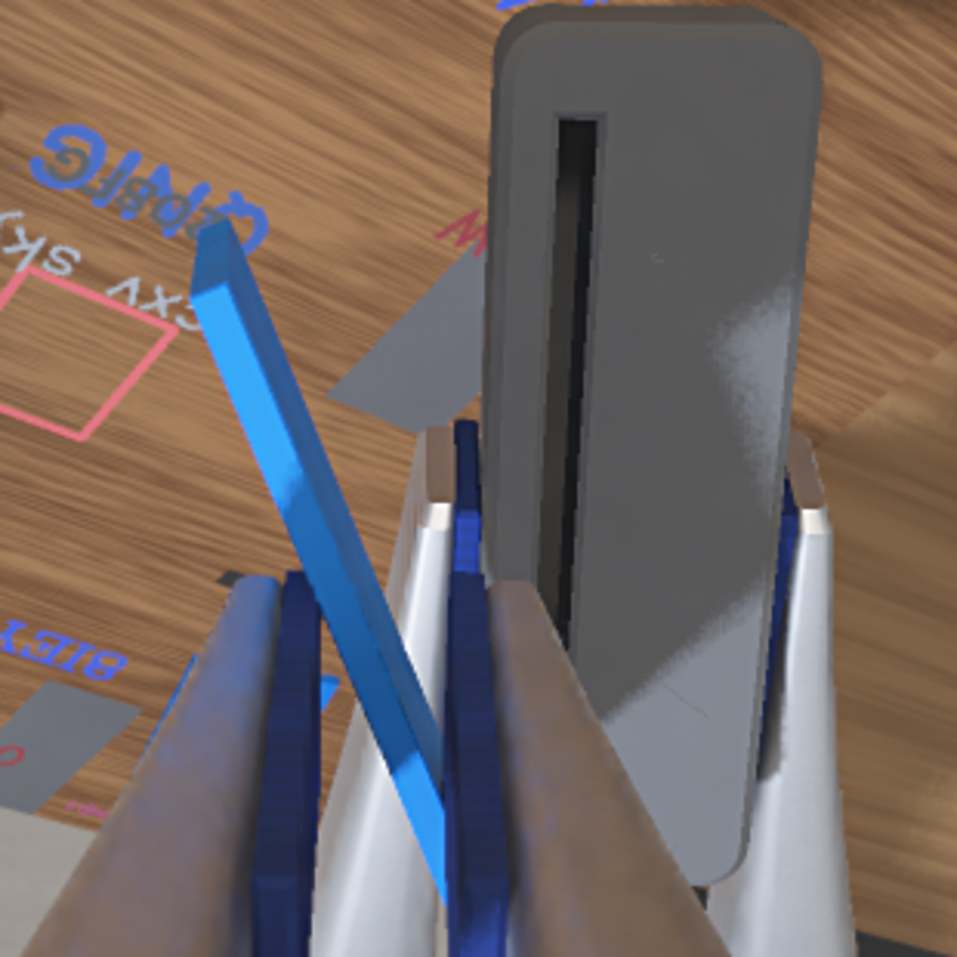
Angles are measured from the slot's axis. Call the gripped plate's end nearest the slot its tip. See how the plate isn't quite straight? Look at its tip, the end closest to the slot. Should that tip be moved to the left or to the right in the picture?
Right

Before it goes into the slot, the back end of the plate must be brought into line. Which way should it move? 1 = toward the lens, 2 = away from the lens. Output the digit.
2

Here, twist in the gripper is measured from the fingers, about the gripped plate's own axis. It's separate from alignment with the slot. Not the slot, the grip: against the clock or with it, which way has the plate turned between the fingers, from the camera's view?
against

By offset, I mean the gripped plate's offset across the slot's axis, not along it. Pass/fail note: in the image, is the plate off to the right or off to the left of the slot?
Off to the left

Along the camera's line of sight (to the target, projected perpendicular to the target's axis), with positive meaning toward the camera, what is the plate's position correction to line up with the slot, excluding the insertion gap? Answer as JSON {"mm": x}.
{"mm": 1.1}

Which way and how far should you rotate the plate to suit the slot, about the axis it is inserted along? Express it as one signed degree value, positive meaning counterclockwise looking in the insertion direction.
-22.2°

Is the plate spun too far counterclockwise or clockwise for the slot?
Counterclockwise
